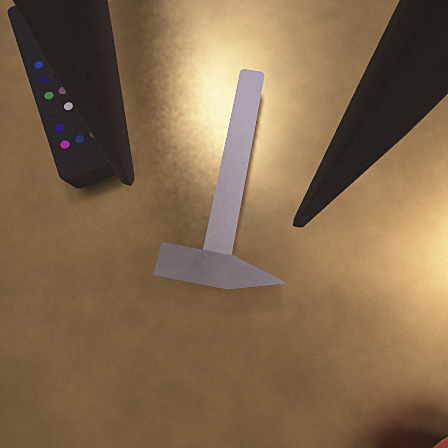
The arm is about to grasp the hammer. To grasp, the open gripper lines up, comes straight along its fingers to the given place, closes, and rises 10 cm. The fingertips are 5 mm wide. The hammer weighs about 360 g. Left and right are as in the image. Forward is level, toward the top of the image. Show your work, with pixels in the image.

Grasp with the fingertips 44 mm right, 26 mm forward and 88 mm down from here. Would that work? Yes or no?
Open fingertips: [226, 191] and [318, 213]
Their height above the table: 8 mm
Way in: a finger hits the hammer at [228, 178].
Answer: No
